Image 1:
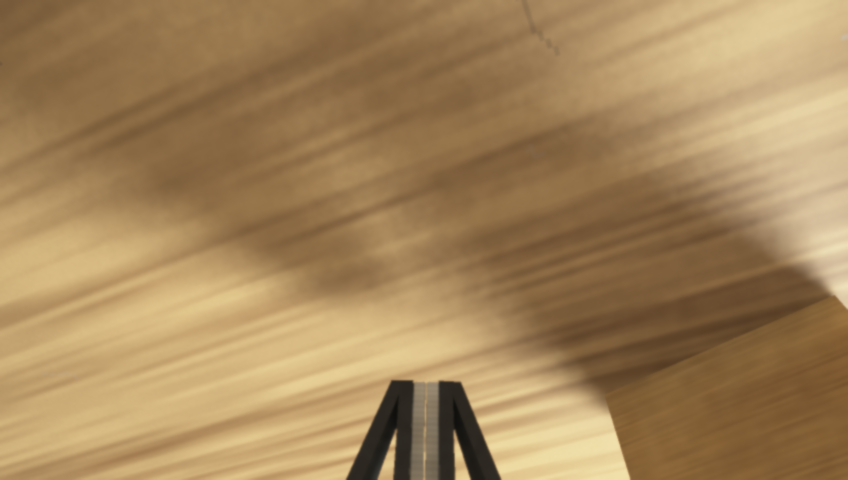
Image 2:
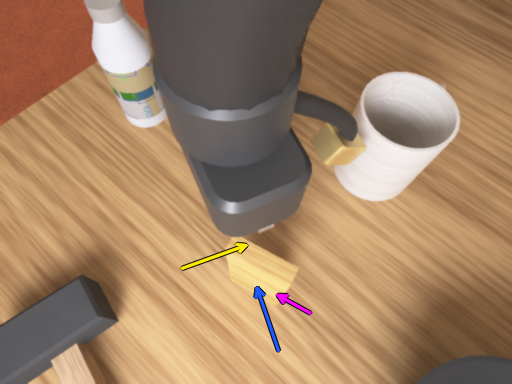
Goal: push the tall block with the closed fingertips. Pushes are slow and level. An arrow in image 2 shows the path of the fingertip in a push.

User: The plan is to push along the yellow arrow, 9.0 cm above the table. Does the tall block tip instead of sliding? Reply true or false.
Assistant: true
